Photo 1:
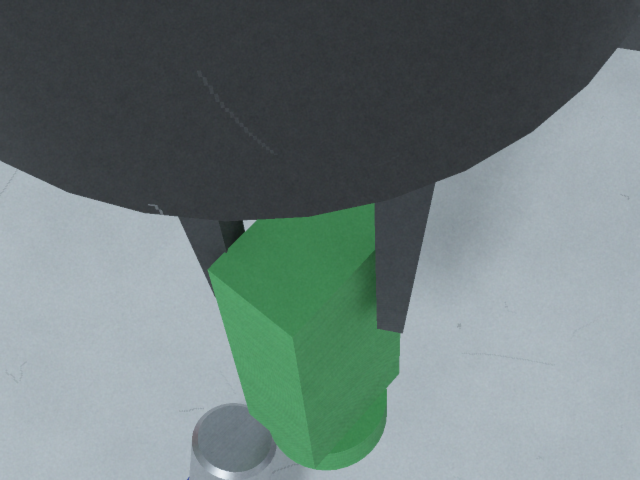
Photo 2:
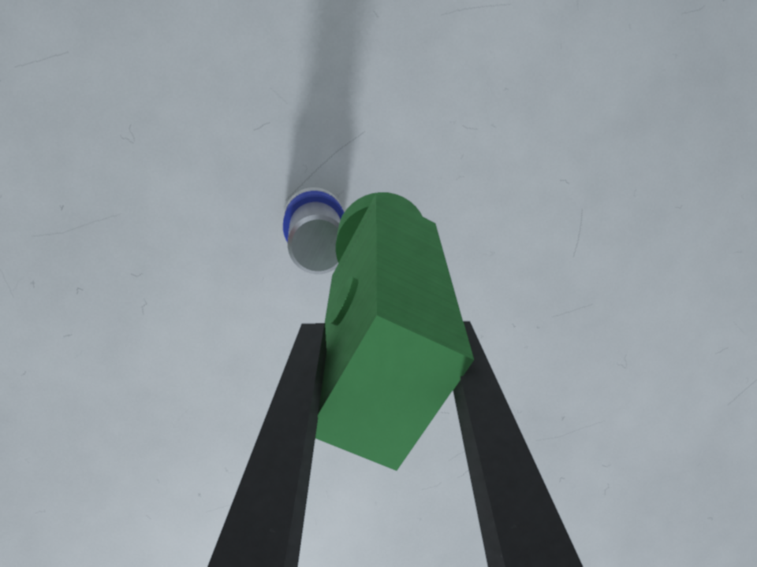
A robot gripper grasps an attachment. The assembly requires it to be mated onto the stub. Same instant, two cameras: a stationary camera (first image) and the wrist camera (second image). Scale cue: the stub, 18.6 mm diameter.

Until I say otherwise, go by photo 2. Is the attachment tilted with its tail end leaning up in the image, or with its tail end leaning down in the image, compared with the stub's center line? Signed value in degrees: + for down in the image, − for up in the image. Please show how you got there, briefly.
Leading end at (382, 234)
50 mm back along its center line: (384, 318)
If it were straight, that would be at (414, 276)
The difference has a component of 42.2 px down in the image
At about 4.66 px/mm, that's 42.2 / 4.66 = 9.1 mm
Its tail end leans asin(9.1 / 50) = 10° that way, so its leading end points up in the image
Answer: 10

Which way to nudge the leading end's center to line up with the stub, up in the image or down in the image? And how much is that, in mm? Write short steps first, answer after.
Leading end at (382, 234), stub at (318, 245)
Gap along the axis ≈ 12.8 mm
Pushed straight on, it lands at (376, 227)
Its miss has a component of 16.6 px up in the image
Scale that way ≈ 3.24 px/mm
Offset = 16.6 / 3.24 = 5.1 mm
Answer: 5.1 mm down

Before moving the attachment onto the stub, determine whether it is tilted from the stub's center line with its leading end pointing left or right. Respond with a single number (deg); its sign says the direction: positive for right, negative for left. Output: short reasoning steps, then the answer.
Leading end at (382, 234)
50 mm back along its center line: (384, 318)
If it were straight, that would be at (414, 276)
The difference has a component of 28.2 px left
At about 4.79 px/mm, that's 28.2 / 4.79 = 5.9 mm
Its tail end leans asin(5.9 / 50) = 7° that way, so its leading end points right
Answer: 7

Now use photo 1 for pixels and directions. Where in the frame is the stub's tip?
(234, 438)

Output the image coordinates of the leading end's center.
(327, 412)

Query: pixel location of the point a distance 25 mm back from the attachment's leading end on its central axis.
(321, 369)

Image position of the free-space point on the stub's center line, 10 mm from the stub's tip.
(237, 416)

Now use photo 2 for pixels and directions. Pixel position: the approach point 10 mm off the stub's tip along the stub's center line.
(319, 252)

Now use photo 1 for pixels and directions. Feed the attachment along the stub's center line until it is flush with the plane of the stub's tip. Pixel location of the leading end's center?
(320, 439)

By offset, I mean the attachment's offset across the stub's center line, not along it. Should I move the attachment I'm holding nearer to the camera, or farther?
I should move it nearer.

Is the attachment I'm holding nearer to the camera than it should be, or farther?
It's farther than it should be.
